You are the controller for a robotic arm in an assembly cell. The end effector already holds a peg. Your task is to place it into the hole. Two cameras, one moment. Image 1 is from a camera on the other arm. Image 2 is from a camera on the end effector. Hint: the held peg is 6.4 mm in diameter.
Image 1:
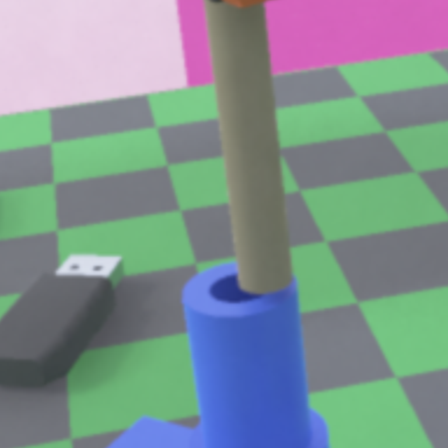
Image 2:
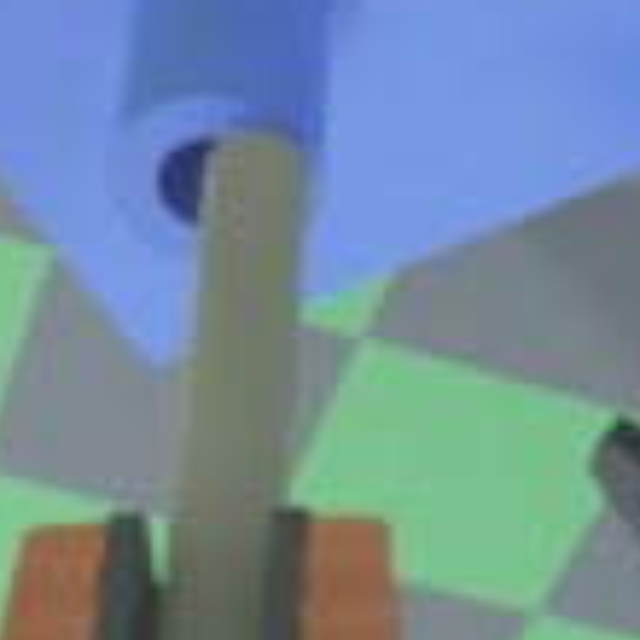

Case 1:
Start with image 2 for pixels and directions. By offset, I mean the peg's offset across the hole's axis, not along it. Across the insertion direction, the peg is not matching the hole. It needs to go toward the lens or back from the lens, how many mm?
Back from the lens, 2.4 mm.
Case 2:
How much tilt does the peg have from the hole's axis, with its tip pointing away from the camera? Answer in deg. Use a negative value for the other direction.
0
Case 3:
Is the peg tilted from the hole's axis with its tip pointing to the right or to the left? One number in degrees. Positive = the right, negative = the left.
0
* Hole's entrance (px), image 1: (239, 287)
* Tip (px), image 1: (266, 280)
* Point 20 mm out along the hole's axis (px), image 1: (220, 129)
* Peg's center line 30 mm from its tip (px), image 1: (237, 31)
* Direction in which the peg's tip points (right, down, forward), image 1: [0.08, 0.90, 0.43]
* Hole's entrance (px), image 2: (215, 185)
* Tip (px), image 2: (258, 172)
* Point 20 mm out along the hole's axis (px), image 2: (194, 404)
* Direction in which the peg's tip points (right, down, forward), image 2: [-0.02, -0.71, 0.70]
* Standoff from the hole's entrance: 0.0014 m
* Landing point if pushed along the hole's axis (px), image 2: (259, 158)
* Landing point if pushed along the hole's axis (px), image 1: (267, 290)
